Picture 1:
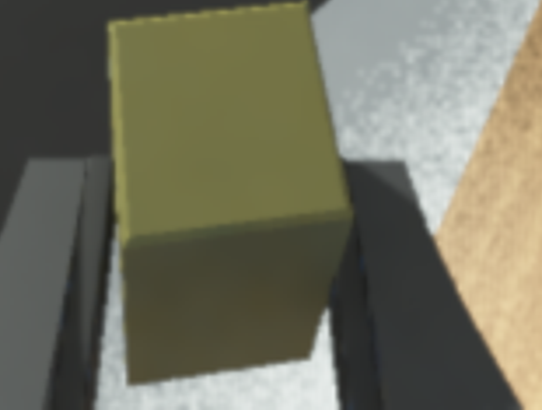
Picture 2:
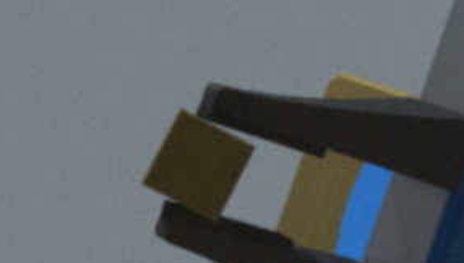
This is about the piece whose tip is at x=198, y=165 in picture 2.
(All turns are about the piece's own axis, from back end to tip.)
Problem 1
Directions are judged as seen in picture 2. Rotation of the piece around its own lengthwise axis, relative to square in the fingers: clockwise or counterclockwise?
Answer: clockwise

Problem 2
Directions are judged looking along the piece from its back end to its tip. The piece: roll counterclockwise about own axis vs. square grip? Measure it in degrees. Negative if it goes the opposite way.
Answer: 8

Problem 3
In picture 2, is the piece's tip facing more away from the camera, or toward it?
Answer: toward
